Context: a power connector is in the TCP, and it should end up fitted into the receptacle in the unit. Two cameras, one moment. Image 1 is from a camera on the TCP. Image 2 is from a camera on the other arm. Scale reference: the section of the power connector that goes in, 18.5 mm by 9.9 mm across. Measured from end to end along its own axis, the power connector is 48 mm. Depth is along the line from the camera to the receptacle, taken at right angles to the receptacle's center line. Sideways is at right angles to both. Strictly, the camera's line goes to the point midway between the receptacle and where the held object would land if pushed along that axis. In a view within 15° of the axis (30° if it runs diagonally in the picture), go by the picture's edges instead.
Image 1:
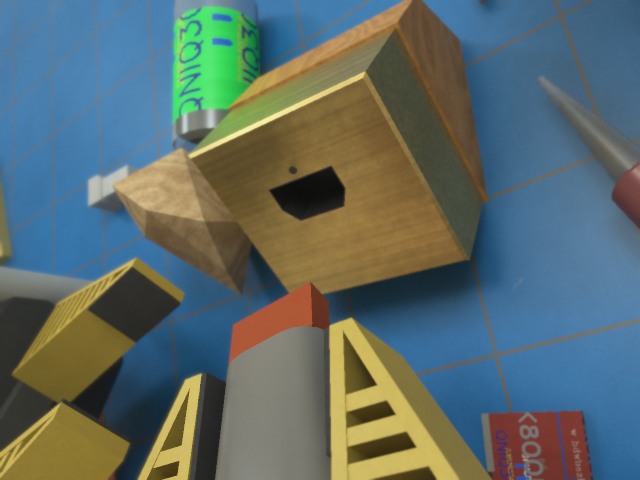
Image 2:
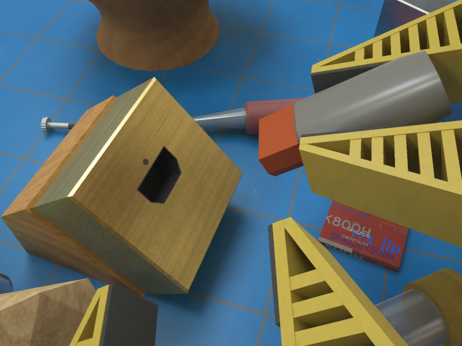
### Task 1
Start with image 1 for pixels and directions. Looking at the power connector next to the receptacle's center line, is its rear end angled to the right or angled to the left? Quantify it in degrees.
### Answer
Right, 18°
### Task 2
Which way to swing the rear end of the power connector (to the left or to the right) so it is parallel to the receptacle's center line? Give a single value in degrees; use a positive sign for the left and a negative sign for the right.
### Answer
+18
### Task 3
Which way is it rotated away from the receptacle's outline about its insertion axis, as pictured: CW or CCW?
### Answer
CCW
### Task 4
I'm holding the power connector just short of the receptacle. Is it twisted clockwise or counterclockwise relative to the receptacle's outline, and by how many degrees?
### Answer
Counterclockwise, 2 degrees.
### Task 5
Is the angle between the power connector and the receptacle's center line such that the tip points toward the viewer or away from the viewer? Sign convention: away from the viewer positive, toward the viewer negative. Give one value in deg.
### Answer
+13
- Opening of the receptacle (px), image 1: [310, 196]
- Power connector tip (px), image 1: [286, 318]
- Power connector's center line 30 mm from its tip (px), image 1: [284, 450]
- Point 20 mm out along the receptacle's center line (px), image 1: [279, 246]
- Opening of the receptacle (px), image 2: [162, 177]
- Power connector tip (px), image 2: [266, 150]
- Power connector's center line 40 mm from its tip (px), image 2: [405, 94]
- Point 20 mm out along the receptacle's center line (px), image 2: [202, 166]
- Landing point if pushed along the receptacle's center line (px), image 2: [182, 174]
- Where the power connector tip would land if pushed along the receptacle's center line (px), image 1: [344, 207]
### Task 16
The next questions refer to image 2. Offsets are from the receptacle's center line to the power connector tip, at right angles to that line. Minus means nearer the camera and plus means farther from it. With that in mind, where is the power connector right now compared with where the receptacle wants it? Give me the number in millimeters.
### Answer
+8.9 mm
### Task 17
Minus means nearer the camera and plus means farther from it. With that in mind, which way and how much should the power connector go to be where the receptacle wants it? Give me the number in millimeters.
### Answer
-8.9 mm
